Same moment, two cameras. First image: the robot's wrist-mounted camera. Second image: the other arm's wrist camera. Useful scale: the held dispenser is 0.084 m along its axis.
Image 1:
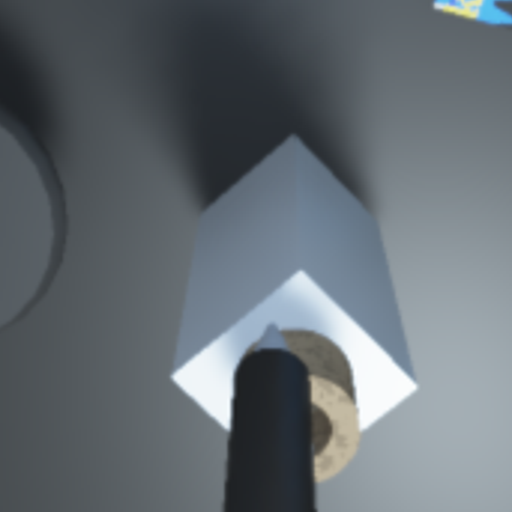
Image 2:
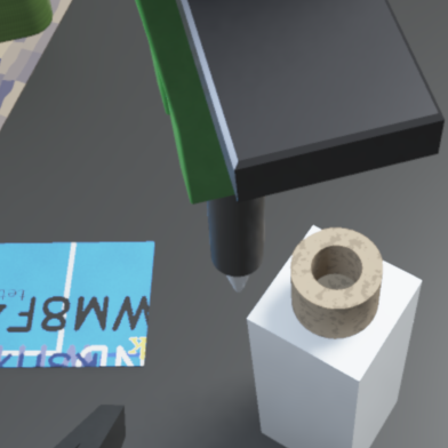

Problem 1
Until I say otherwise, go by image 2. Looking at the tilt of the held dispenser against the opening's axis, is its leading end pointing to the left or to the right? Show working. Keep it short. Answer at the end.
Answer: Leading end at [238, 288]
30 mm back along its center line: [236, 221]
If it were straight, that would be at [229, 222]
The difference has a component of 6.9 px to the right
At about 4.57 px/mm, that's 6.9 / 4.57 = 1.5 mm
Its back end leans asin(1.5 / 30) = 3° that way, so its leading end points to the left
Final answer: left
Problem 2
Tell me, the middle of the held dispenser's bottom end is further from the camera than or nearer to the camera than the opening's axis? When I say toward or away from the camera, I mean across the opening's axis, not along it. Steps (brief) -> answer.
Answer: Image 2: leading end at [238, 288], opening at [336, 267]
Image 1: leading end at [272, 327], opening at [296, 430]
Let g be the gap along the axis, d the offset away from image 2's camera, and s the offset to the right in image 2
s ≈ -25.0 mm
In image 2 it looks -6.5 mm out along the axis: 0.5 g + 0.86 d + 0.09 s = -6.5
In image 1 it looks -3.5 mm across the axis (right is positive): 0.96 d - 0.27 s = -3.5
Solving: g = 9.9 mm, d = -10.7 mm
Final answer: nearer
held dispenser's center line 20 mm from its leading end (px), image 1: [271, 394]
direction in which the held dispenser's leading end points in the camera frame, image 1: [0.00, -0.35, 0.94]
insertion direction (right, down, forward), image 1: [0.00, -0.31, 0.95]
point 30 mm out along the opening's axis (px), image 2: [339, 202]
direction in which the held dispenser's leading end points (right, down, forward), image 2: [-0.02, 0.53, 0.85]
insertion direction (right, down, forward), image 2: [0.03, 0.53, 0.85]
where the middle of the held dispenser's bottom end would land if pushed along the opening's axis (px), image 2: [241, 307]
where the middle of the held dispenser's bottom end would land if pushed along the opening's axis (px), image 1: [272, 302]
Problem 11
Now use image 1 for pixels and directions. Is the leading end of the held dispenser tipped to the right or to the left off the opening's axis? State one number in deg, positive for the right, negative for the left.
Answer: 0
